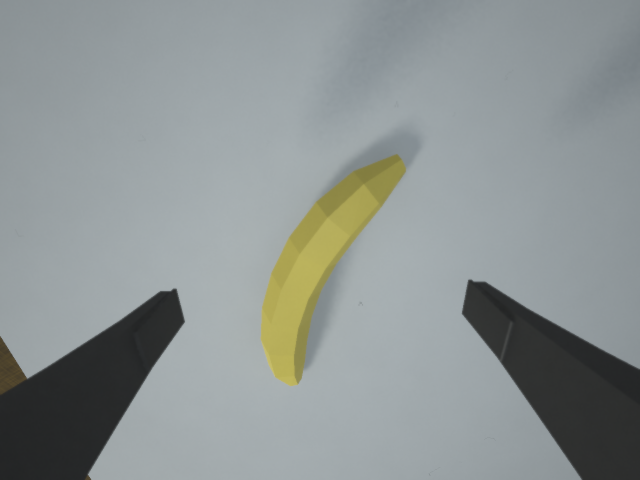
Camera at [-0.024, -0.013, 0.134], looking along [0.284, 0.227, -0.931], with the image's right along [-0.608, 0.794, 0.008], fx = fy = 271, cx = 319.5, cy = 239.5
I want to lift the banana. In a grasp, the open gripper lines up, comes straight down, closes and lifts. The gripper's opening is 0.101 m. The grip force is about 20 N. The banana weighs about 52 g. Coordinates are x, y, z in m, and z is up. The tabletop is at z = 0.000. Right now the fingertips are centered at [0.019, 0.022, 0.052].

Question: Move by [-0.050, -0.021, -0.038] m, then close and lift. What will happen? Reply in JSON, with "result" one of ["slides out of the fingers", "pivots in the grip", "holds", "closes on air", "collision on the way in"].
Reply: {"result": "closes on air"}
